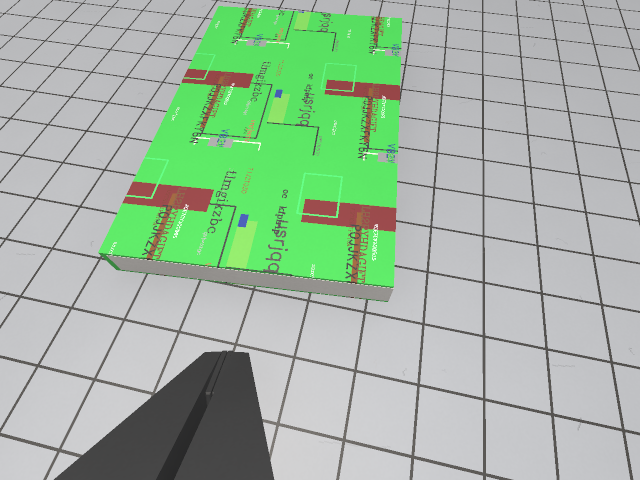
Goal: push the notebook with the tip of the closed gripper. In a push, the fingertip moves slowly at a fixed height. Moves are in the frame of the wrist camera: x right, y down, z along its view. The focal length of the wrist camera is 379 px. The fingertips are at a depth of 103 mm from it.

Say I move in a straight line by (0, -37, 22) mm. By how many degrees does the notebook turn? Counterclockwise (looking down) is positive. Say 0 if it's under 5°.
0

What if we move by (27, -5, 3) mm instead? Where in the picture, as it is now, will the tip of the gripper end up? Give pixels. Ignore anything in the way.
(326, 337)
